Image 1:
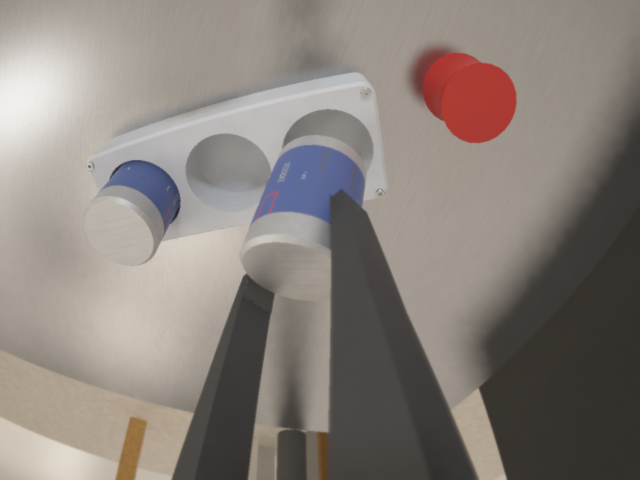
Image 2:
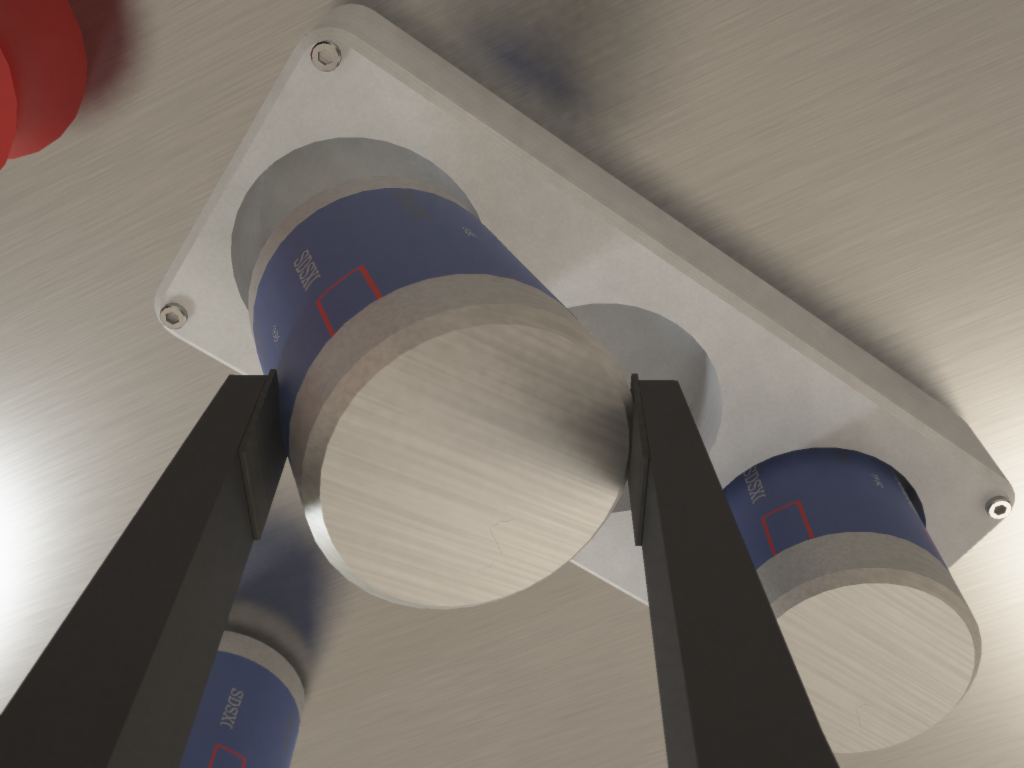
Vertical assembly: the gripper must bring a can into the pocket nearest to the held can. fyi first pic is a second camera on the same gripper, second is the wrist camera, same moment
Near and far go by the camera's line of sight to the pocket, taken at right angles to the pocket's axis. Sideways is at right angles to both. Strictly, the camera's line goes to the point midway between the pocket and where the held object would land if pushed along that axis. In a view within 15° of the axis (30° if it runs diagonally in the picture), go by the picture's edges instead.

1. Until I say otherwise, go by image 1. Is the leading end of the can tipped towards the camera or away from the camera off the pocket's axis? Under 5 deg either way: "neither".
Towards
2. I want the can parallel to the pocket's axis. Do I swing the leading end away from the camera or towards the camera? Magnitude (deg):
Away, 14 deg
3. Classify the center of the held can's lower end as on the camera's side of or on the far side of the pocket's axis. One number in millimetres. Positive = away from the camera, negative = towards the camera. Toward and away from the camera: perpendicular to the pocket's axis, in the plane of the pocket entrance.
2.7
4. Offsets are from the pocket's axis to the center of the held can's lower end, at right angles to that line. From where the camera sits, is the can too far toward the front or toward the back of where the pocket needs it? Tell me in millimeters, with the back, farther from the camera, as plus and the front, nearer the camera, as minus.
+2.7 mm
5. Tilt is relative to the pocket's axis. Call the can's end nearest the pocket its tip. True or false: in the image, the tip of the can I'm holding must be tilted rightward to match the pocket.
False
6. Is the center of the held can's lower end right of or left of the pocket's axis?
Left
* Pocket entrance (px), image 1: (327, 153)
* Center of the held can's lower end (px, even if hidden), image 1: (321, 169)
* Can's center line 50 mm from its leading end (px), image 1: (301, 244)
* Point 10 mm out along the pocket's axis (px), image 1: (329, 160)
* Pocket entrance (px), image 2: (361, 265)
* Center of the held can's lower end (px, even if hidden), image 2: (376, 297)
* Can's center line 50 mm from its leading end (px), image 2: (449, 420)
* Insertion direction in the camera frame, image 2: [0.02, -0.47, 0.88]
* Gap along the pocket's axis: 14.5 mm
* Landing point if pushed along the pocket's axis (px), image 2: (386, 268)
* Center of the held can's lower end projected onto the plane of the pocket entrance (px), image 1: (320, 158)
